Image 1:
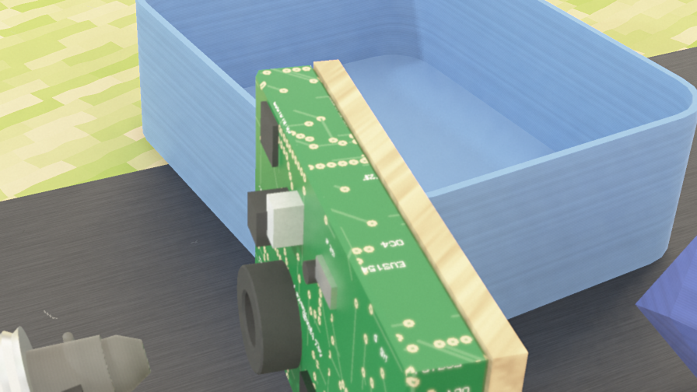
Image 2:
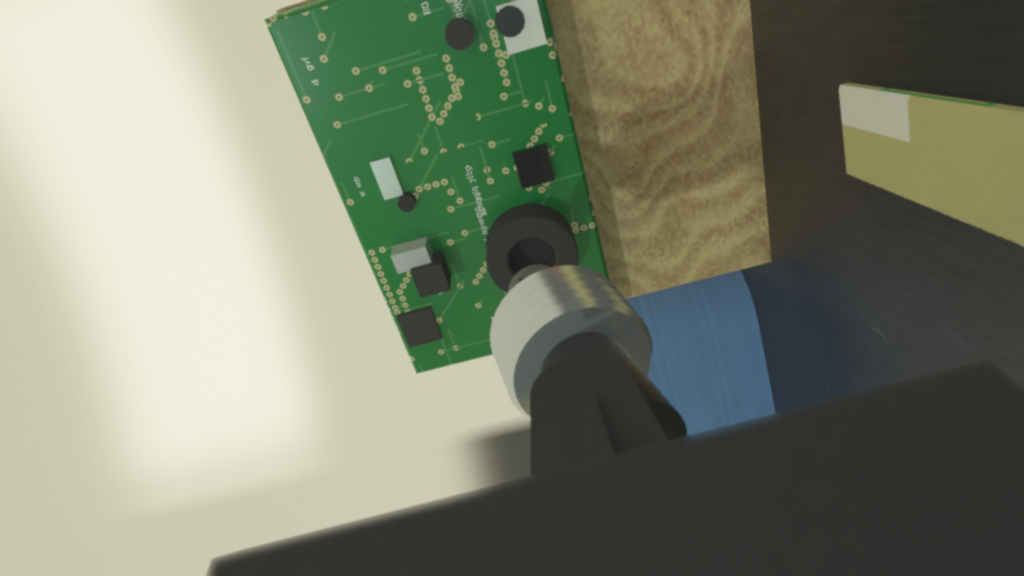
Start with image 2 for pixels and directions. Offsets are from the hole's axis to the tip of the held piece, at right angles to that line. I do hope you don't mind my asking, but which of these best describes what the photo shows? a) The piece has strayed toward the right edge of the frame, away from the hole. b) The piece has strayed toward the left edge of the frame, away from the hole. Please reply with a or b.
b
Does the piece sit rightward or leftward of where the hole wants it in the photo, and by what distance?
Leftward, 1 mm
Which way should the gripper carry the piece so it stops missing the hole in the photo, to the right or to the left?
It should carry it to the right.
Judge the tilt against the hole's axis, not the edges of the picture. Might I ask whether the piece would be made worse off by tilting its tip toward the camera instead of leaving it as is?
No
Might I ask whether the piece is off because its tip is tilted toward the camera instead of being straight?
No
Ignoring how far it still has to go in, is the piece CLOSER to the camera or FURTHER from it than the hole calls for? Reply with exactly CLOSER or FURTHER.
CLOSER
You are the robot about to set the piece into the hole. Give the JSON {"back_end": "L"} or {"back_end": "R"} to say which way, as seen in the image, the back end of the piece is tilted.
{"back_end": "R"}
